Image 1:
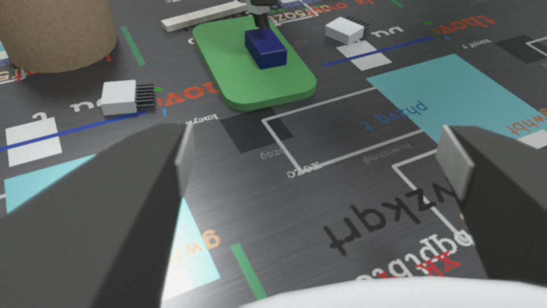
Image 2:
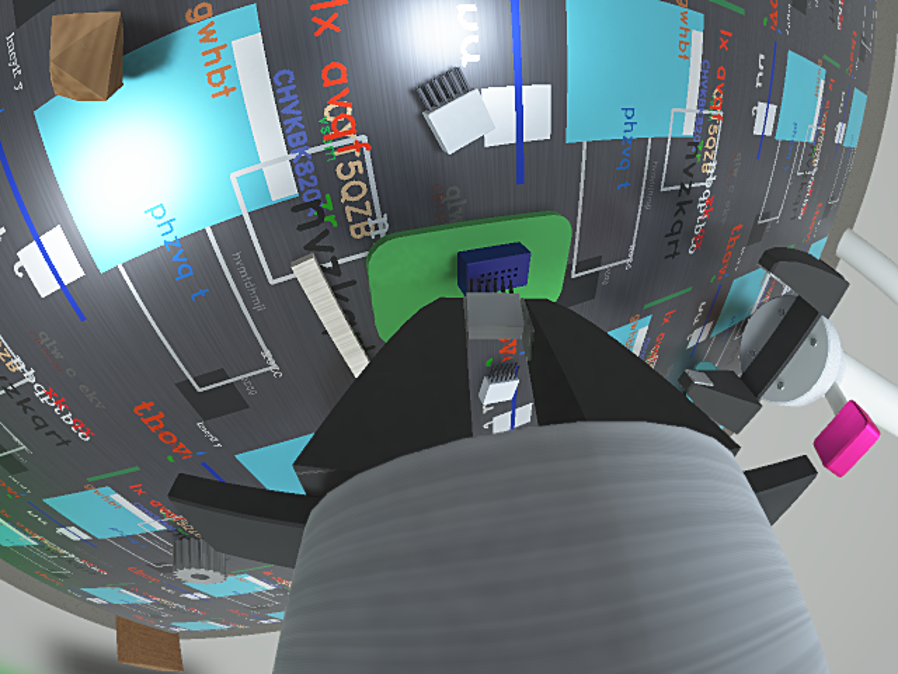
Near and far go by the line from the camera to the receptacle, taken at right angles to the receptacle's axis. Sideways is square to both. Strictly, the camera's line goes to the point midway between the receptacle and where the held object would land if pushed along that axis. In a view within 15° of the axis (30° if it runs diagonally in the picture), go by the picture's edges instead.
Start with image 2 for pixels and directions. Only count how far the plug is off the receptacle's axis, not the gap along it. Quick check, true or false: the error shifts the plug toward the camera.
True

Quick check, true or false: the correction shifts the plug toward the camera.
False

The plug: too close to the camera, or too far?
Too close

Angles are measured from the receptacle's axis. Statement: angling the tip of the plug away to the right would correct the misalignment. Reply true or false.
false

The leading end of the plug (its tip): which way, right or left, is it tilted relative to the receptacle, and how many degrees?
Right, 21°

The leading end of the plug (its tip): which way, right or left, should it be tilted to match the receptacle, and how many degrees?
Left, 21°

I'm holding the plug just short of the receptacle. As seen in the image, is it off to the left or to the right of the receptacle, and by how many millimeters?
To the left, 3.8 mm

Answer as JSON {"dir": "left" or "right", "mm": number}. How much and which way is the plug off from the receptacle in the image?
{"dir": "left", "mm": 3.8}
